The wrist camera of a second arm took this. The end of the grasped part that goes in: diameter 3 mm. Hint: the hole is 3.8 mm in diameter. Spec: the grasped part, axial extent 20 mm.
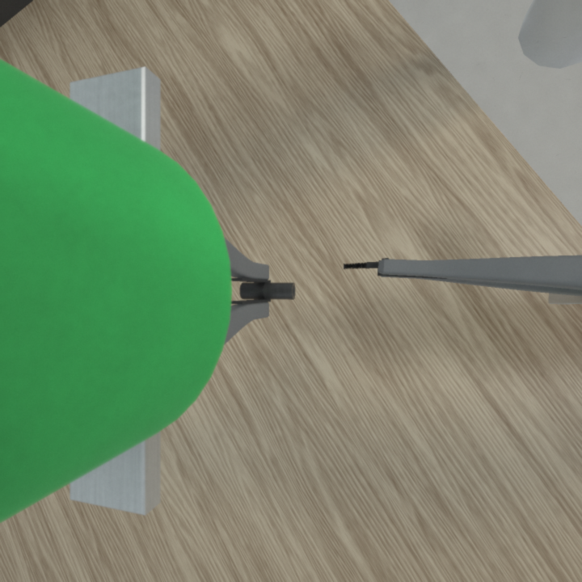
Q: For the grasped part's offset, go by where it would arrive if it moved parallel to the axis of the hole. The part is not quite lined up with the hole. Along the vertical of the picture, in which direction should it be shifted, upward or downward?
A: Downward
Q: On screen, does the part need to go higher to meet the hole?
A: No
